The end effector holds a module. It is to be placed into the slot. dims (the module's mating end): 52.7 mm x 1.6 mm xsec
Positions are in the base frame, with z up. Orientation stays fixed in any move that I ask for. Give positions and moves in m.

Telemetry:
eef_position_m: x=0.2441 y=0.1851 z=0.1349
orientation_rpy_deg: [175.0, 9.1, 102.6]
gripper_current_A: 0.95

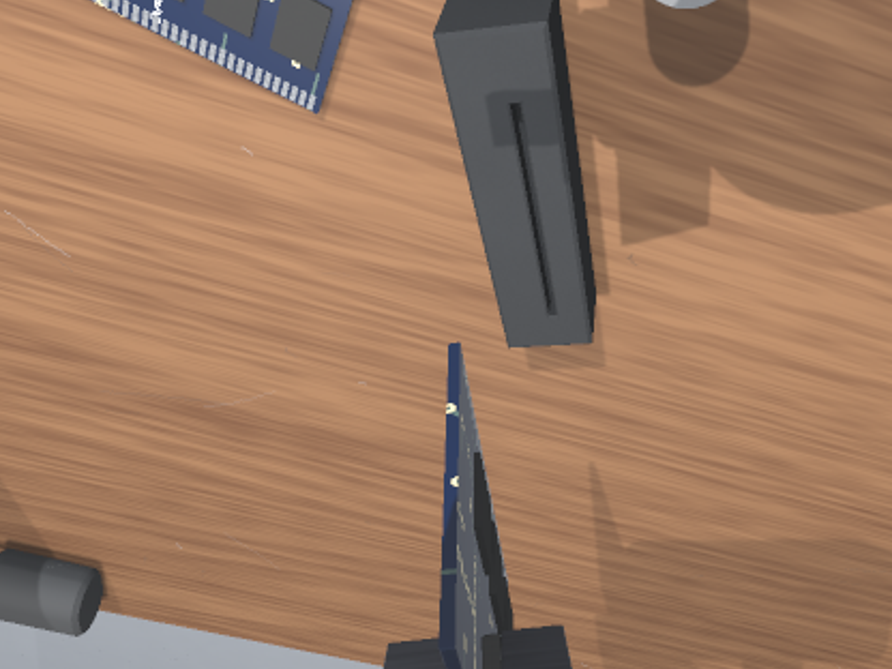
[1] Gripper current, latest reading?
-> 0.95 A
